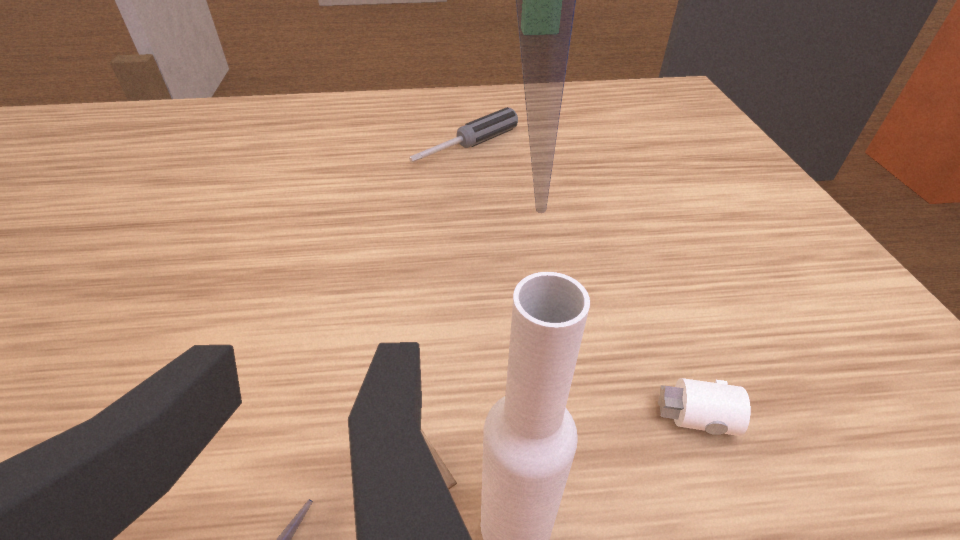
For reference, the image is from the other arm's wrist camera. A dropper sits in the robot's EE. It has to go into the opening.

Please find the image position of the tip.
[541, 210]
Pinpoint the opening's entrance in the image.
[551, 298]
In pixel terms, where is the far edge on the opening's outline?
[554, 275]
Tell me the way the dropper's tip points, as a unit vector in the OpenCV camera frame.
[0.08, 0.70, 0.71]
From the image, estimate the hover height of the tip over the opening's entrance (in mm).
25.5
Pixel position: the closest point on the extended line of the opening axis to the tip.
[563, 219]
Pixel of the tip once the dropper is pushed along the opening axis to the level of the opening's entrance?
[531, 288]
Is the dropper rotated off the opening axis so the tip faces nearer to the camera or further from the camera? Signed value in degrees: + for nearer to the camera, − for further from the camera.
-2
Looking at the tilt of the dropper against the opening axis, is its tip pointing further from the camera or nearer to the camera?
Further
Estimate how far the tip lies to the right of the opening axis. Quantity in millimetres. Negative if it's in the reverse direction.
-5.3
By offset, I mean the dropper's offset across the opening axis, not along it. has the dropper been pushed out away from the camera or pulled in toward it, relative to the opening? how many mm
pushed out away from the camera, 2.6 mm
